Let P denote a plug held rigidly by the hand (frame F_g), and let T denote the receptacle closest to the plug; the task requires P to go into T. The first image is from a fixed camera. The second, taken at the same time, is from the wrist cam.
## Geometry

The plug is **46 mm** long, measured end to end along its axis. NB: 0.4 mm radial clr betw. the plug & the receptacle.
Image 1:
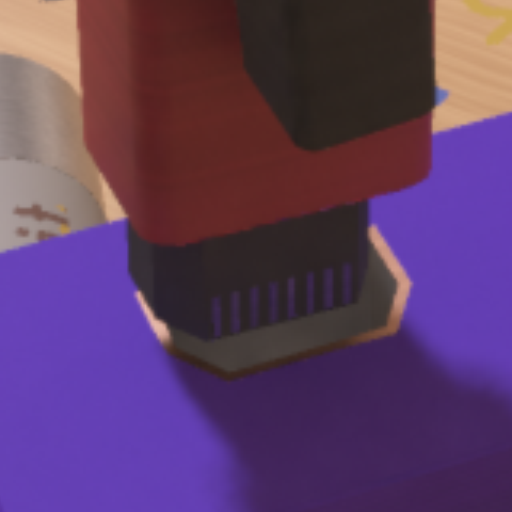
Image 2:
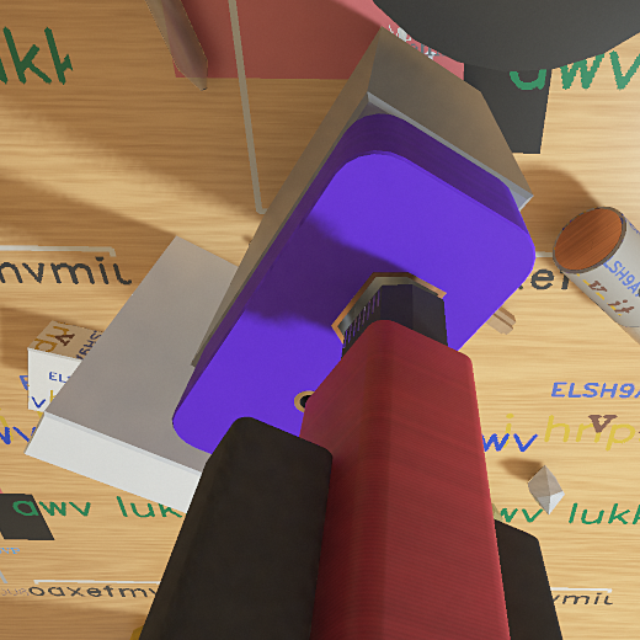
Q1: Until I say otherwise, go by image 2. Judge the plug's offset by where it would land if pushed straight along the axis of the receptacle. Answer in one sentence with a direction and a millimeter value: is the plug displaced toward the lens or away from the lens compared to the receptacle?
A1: It is displaced 1 mm toward the lens.

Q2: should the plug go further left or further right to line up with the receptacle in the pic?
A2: further left

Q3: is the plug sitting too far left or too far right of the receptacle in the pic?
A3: too far right

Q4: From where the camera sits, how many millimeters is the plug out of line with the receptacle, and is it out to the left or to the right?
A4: 1 mm, to the right

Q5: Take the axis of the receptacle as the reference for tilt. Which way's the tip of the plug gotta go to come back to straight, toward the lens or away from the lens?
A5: Away

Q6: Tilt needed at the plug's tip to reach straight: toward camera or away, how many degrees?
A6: Away, 4°
